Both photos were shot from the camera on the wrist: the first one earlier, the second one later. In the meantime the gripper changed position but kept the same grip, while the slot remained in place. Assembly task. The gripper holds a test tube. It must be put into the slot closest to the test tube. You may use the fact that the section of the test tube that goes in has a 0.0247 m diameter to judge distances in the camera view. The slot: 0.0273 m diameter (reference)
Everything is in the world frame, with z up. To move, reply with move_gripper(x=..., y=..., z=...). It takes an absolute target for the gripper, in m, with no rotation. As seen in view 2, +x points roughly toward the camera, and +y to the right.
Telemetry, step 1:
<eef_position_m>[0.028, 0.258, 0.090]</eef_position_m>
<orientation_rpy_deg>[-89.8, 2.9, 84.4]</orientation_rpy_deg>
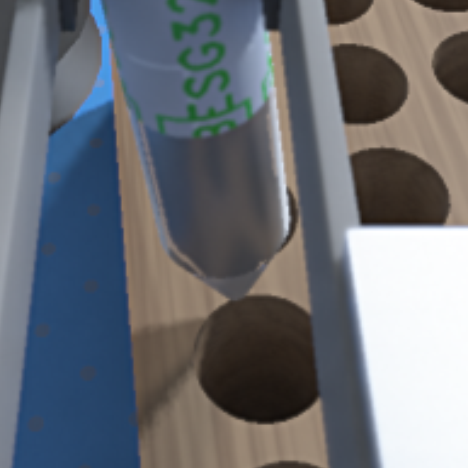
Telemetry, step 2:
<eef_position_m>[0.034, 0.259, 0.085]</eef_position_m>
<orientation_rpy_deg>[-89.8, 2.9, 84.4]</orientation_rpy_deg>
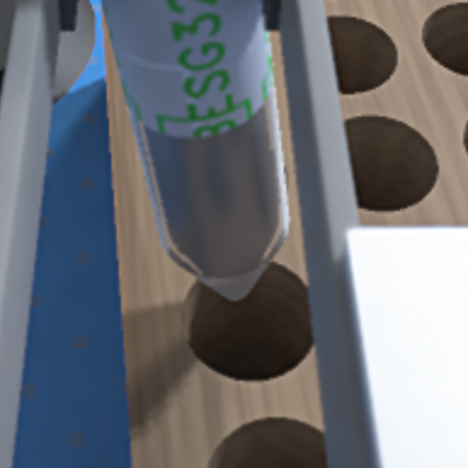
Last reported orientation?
[-89.8, 2.9, 84.4]

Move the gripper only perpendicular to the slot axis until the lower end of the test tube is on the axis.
move_gripper(x=0.039, y=0.261, z=0.085)

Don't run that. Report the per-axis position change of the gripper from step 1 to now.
[0.006, 0.001, -0.005]

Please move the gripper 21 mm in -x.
move_gripper(x=0.013, y=0.259, z=0.085)
